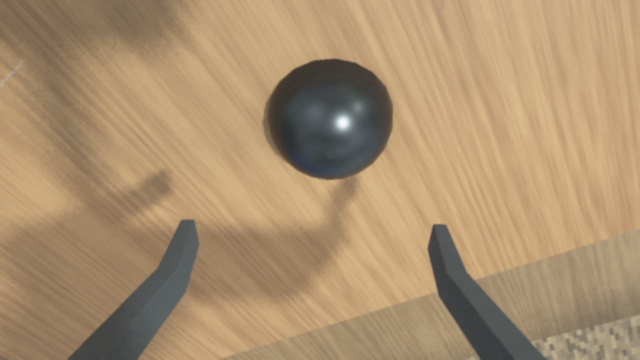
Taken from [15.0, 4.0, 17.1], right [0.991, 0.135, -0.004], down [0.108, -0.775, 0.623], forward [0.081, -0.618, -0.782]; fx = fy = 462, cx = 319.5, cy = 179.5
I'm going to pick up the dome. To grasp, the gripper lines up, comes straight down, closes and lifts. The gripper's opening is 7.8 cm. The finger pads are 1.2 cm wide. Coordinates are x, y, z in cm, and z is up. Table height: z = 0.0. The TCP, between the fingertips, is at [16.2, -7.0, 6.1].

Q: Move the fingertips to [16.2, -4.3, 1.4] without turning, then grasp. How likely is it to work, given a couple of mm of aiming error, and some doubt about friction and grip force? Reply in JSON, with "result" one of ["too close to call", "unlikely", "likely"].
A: {"result": "unlikely"}
